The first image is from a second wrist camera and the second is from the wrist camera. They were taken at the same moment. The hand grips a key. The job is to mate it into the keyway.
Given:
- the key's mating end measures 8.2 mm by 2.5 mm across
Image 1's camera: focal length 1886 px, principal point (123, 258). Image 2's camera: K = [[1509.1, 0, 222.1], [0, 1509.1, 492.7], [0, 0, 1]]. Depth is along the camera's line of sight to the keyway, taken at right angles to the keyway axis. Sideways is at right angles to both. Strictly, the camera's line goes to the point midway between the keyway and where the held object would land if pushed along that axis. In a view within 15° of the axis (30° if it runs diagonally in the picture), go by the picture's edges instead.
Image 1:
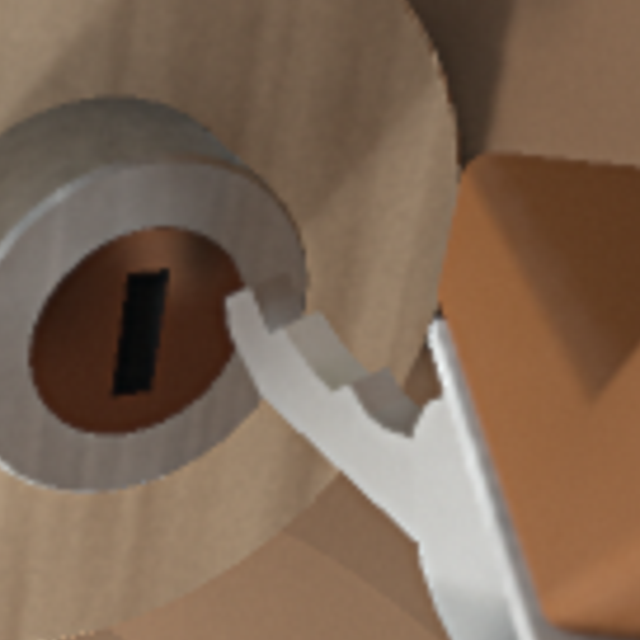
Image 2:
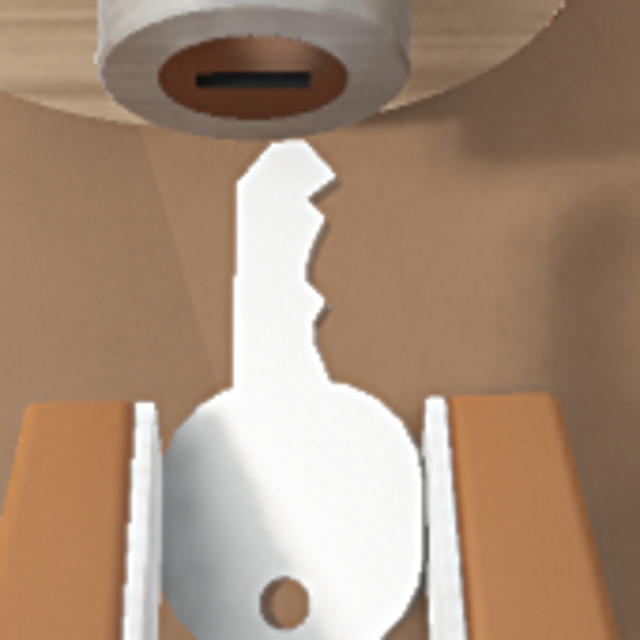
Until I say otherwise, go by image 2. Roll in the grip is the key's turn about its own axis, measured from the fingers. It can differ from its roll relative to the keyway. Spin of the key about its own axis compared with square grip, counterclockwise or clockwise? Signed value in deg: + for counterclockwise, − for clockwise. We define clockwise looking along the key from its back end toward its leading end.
16

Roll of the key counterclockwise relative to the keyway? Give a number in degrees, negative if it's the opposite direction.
16

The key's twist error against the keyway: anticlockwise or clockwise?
The twist error is anticlockwise.

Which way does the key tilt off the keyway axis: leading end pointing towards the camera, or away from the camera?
Towards

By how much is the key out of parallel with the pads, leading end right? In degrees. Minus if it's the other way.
1

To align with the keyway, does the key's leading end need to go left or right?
Left

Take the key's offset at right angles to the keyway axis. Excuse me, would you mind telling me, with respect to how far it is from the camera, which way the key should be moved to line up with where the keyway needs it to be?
Nearer the camera

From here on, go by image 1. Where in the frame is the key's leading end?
(245, 307)

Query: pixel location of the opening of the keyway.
(139, 333)

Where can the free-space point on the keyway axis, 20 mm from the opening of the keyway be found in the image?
(305, 526)

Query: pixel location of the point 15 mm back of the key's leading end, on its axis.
(398, 441)

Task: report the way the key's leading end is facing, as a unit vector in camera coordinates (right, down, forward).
[-0.48, -0.45, 0.75]

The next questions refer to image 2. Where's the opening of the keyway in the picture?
(253, 79)

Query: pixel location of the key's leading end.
(292, 146)

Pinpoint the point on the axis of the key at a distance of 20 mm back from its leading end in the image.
(291, 404)

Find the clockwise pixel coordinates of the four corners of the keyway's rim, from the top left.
(194, 72), (310, 70), (310, 87), (197, 88)

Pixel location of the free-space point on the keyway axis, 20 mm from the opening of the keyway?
(250, 340)

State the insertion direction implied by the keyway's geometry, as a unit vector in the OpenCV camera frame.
[0.01, -0.98, 0.17]

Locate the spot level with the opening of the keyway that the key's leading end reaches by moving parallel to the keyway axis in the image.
(292, 108)

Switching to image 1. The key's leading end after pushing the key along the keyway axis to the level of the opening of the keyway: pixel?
(221, 281)
